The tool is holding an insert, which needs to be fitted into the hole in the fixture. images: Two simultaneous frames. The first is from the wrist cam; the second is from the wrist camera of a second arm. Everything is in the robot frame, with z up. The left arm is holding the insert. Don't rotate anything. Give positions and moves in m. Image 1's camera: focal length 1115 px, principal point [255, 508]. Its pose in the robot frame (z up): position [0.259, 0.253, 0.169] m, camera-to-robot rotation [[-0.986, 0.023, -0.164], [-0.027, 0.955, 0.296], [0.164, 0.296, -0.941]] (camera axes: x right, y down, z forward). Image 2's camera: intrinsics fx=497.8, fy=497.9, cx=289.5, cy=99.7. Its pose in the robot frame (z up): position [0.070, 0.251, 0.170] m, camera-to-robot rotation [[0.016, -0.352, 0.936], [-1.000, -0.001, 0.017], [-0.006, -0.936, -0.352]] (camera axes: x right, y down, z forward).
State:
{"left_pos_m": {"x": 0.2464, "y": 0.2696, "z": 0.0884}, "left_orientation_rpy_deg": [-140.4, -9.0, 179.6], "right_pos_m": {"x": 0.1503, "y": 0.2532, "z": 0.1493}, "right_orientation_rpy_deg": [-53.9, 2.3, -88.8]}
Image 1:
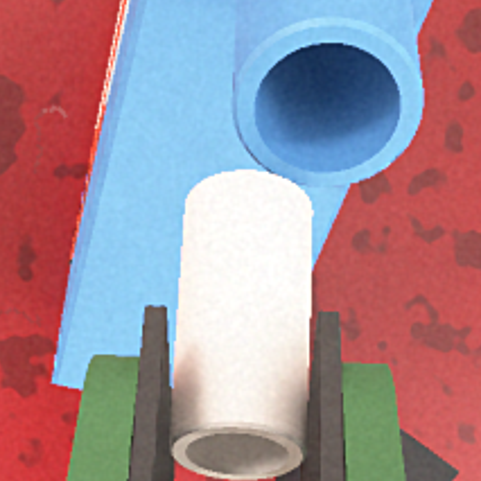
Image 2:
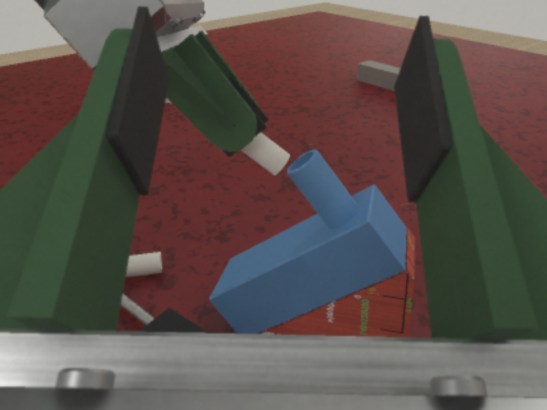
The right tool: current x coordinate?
0.1503
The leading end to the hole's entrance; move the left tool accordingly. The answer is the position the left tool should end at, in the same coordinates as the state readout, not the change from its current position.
{"x": 0.2413, "y": 0.2620, "z": 0.0928}
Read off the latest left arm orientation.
[-140.4, -9.0, 179.6]
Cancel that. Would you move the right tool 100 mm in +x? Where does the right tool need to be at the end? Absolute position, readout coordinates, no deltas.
{"x": 0.2503, "y": 0.2532, "z": 0.1493}
